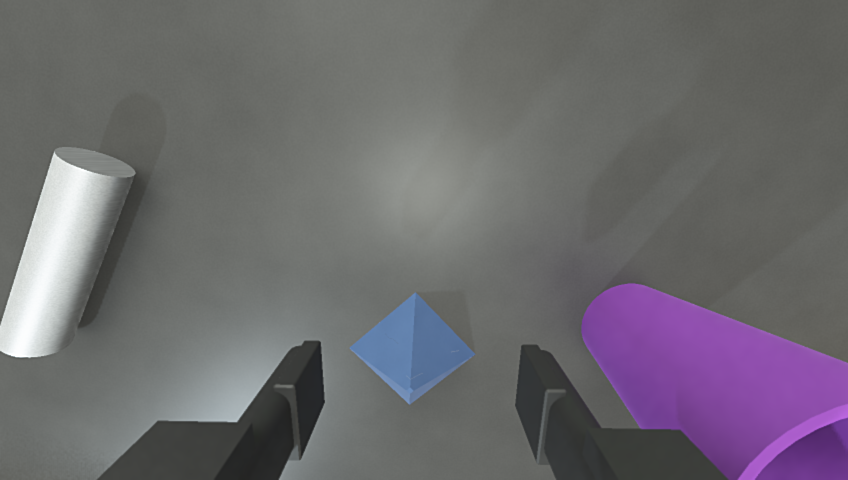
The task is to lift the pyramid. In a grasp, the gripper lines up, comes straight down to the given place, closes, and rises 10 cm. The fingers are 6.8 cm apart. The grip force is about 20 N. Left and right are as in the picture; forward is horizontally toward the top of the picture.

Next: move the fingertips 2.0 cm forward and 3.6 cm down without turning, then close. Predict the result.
The fingers miss it, and close on air.

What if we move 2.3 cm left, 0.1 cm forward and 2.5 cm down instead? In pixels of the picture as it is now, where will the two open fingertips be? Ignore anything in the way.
(286, 333) and (446, 336)

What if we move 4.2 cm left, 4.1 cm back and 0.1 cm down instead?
(223, 463) and (400, 466)
